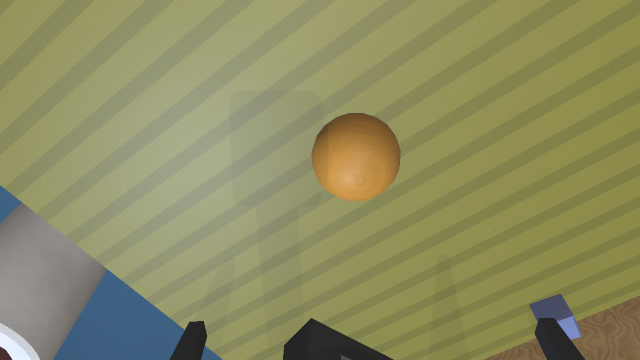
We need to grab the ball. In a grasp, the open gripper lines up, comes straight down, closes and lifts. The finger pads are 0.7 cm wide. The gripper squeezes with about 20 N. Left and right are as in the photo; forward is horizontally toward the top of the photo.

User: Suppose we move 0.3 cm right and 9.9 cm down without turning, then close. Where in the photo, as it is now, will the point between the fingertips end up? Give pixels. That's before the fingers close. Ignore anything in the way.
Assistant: (360, 165)

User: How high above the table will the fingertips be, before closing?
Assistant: 1.5 cm

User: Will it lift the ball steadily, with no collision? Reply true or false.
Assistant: true

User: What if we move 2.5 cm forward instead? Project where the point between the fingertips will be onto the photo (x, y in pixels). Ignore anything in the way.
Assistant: (374, 265)

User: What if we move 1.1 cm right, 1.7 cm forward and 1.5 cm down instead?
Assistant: (405, 249)

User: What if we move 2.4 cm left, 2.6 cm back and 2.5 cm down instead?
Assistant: (297, 321)

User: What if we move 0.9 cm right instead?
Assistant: (399, 327)
